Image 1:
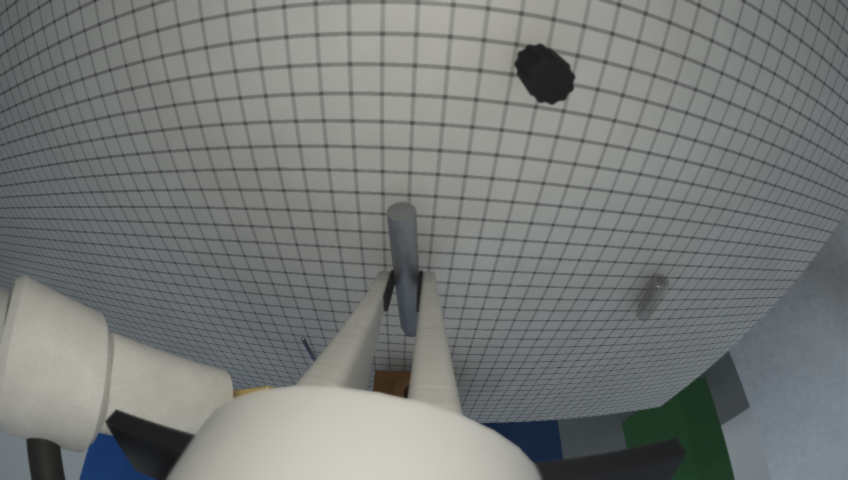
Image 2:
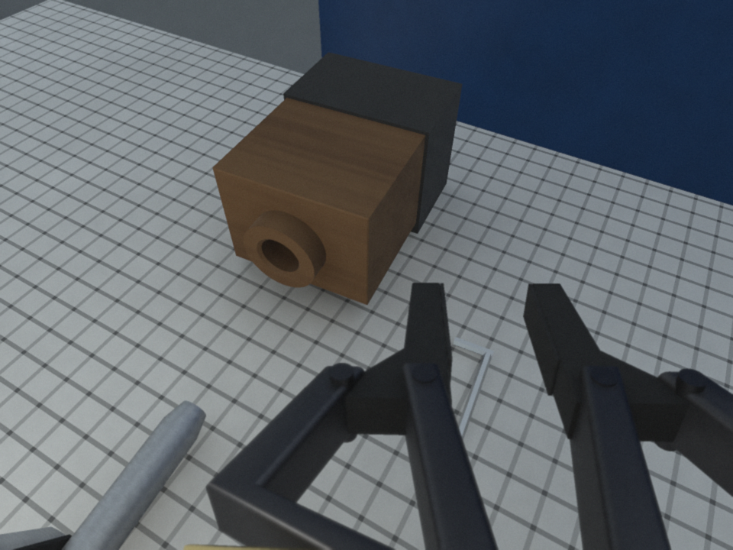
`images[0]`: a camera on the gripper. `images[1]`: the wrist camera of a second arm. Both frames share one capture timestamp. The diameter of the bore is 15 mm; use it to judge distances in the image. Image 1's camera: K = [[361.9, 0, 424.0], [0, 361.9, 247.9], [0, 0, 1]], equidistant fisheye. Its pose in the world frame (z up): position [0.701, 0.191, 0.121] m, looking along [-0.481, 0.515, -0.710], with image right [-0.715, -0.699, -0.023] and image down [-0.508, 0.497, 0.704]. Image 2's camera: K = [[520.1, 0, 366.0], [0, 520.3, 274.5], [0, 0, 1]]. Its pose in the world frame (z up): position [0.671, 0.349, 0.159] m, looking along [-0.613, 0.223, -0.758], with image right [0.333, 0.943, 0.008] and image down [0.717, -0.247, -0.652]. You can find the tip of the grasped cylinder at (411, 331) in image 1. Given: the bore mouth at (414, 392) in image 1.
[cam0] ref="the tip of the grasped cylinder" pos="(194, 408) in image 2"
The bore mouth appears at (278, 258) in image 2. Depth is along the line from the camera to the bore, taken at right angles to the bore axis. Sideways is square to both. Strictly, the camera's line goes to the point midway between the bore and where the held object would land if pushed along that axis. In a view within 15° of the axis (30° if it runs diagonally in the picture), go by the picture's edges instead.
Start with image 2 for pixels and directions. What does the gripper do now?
Shift the grasped cylinder 0.0080 m left and 0.0140 m toward the camera. Then guide it straight in.
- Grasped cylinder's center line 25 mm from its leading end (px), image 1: (409, 305)
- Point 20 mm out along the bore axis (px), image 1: (413, 380)
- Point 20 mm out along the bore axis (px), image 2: (245, 299)
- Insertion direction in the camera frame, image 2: [0.42, -0.68, 0.59]
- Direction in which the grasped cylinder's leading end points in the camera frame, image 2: [0.42, -0.68, 0.59]
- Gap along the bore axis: 0.0532 m
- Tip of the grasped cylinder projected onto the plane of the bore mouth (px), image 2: (284, 288)
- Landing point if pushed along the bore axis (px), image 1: (415, 371)
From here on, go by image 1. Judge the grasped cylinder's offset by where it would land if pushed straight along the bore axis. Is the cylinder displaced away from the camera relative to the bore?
Yes
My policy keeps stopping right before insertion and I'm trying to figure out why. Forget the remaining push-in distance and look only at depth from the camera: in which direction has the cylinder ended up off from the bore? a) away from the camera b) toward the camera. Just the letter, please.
a
